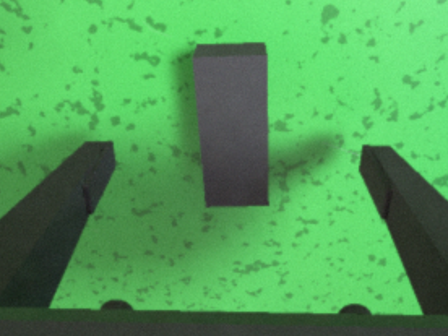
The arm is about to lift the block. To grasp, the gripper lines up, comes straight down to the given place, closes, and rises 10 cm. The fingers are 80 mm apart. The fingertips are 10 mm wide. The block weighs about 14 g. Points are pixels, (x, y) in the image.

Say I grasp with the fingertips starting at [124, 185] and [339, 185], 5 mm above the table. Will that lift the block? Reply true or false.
true
